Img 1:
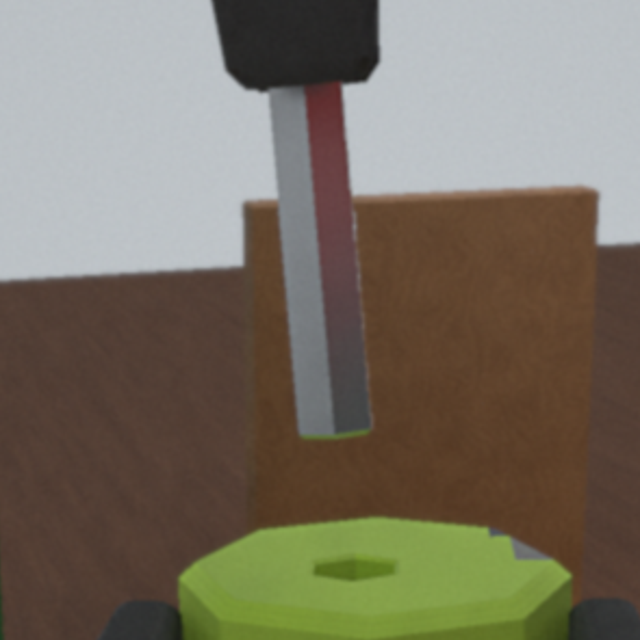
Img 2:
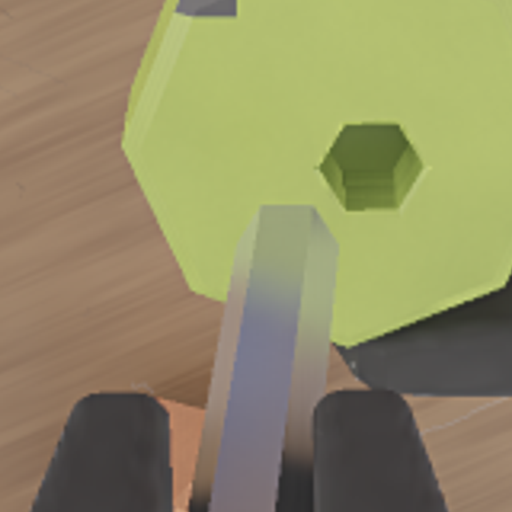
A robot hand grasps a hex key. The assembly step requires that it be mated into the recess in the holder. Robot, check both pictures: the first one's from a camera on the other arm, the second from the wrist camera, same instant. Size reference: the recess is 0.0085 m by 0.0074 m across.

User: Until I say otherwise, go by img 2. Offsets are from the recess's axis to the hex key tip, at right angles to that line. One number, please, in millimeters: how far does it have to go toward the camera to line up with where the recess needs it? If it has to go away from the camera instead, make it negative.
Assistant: +1.3 mm
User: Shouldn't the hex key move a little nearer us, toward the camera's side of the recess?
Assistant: Yes
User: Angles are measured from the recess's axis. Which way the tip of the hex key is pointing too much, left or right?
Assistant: It points too much to the right.
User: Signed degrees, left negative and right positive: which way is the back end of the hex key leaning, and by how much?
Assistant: -4°
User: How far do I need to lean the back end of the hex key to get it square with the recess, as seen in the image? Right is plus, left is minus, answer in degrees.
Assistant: 4°
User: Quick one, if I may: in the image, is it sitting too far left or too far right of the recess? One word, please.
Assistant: left
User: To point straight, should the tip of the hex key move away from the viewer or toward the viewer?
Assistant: away
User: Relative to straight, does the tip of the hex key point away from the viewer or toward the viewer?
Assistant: toward
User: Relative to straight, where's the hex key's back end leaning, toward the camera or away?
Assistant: It's leaning away from the camera.
